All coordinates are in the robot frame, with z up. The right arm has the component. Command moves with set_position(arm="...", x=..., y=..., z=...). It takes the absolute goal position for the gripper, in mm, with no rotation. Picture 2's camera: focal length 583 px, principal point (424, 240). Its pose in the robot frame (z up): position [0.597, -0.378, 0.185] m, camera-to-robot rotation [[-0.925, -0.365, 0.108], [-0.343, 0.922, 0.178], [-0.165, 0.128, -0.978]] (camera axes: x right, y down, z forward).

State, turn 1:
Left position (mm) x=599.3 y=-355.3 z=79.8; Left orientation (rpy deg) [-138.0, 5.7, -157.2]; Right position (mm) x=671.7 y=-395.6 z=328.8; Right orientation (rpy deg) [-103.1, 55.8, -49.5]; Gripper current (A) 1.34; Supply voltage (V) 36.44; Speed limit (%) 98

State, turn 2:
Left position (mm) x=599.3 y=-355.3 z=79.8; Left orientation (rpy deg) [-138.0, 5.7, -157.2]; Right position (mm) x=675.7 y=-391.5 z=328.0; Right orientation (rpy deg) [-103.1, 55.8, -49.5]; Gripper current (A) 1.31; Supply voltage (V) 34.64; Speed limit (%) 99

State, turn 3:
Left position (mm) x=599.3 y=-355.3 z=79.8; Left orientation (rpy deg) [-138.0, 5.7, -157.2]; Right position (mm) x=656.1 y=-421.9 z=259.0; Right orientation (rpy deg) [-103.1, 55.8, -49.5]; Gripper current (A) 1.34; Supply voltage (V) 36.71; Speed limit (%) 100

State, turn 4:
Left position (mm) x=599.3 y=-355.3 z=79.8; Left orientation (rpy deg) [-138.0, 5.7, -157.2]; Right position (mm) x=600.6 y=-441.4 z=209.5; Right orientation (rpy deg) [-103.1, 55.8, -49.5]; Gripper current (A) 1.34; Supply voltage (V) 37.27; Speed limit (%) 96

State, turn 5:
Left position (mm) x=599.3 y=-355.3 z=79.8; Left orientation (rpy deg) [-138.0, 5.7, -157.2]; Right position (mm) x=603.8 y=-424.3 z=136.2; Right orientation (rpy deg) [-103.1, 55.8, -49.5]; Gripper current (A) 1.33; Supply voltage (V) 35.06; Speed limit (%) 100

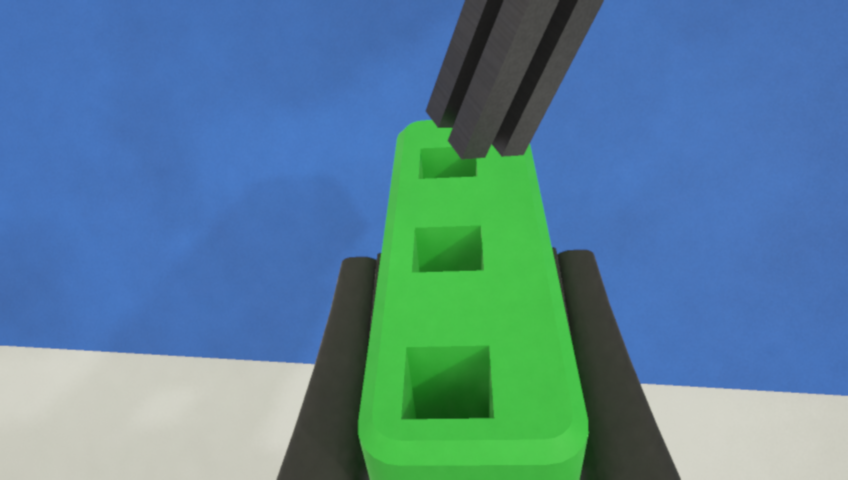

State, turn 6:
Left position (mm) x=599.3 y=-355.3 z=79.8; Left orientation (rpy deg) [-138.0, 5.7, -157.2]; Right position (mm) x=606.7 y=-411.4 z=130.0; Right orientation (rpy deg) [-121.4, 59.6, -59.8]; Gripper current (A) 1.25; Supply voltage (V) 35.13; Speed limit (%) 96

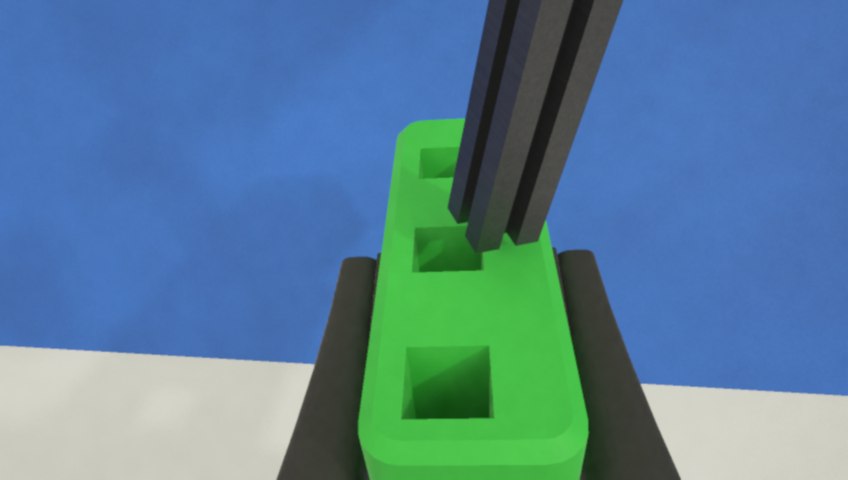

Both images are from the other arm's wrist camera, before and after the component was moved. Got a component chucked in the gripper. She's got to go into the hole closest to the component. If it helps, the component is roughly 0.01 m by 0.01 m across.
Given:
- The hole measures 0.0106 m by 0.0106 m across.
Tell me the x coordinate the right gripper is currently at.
606.7 mm
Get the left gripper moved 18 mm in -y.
set_position(arm="left", x=599.3, y=-373.3, z=79.8)
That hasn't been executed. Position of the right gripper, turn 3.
x=656.1 y=-421.9 z=259.0
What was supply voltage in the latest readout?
35.13 V
